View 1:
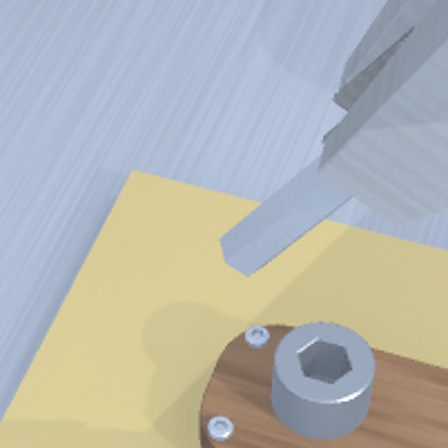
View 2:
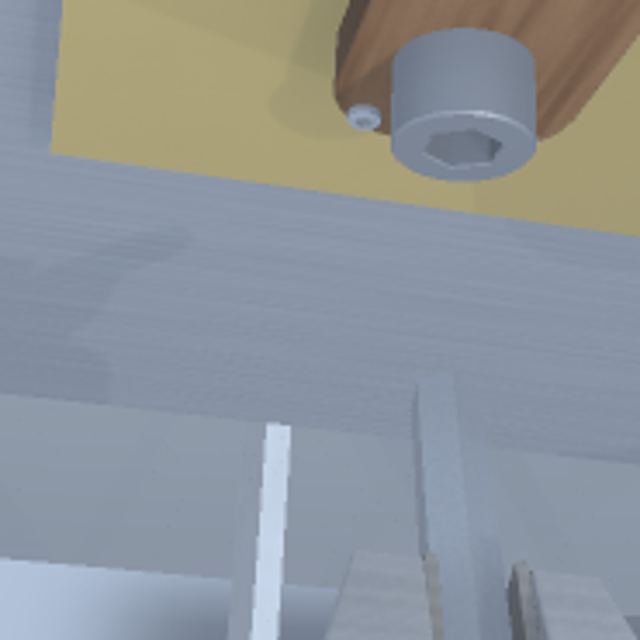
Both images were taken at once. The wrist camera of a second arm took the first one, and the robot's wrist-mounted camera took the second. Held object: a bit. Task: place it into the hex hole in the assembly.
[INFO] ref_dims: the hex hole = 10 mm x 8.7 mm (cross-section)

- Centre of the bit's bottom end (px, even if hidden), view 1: x=239, y=254
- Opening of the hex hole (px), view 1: x=324, y=360
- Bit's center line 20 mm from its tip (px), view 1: x=311, y=196
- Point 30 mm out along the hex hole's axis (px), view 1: x=338, y=253
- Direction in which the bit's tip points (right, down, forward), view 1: [-0.52, 0.48, 0.71]
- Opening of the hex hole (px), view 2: x=462, y=149
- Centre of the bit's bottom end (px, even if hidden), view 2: x=444, y=395
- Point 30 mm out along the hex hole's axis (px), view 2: x=461, y=380
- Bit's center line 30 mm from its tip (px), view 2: x=461, y=569
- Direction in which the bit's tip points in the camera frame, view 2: [0.00, -0.49, 0.87]
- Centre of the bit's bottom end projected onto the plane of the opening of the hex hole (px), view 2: x=446, y=207
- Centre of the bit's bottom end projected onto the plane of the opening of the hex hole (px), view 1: x=234, y=347
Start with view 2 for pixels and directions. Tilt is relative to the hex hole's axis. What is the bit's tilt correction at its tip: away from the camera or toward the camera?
The tip needs 33.4° toward the camera.
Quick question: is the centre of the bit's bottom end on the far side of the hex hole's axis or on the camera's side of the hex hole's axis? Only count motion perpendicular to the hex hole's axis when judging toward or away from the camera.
Far side
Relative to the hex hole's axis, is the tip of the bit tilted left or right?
Left
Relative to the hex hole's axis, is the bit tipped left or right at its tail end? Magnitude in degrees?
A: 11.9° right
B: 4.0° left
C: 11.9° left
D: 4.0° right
D
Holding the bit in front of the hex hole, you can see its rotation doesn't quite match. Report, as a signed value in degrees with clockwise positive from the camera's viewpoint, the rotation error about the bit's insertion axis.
-5.1 degrees
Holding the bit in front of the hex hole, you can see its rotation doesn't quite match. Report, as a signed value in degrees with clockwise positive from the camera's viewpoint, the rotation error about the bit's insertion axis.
-5.1 degrees
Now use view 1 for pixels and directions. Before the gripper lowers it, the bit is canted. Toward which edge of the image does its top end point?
Right
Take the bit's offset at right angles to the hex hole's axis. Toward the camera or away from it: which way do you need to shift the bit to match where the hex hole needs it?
Toward
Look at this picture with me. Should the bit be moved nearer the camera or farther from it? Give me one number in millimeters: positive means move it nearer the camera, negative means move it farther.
+1.0 mm
